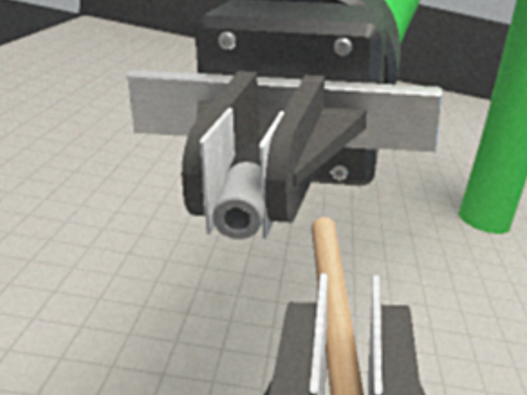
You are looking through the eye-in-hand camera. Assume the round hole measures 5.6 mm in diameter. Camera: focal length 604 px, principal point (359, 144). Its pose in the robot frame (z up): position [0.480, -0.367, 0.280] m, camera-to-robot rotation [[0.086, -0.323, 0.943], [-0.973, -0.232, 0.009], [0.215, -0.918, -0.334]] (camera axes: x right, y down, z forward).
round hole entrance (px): (236, 219)
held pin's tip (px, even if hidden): (322, 225)
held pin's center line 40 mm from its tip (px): (344, 376)
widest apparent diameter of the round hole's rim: 27 px
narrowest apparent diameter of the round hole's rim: 23 px
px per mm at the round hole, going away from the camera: 4.1
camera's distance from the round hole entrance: 13.1 cm
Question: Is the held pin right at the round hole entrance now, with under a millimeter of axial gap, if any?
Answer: yes
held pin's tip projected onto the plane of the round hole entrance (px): (322, 224)
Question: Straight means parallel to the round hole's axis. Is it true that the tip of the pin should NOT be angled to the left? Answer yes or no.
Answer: yes
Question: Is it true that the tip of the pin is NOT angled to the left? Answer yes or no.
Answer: no
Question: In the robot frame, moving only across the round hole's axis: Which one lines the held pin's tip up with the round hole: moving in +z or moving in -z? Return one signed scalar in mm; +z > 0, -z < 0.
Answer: -2
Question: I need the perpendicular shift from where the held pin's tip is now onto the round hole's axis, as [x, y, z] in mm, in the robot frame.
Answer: [-2.4, 17.9, -2.3]
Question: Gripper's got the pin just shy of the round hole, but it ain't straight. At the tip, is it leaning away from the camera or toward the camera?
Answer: Toward
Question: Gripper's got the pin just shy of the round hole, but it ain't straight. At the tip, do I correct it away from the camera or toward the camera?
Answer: Away
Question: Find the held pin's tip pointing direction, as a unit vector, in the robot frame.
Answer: [0.96, 0.25, 0.11]
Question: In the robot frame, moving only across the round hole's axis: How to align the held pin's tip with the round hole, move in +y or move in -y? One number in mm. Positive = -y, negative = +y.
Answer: -18
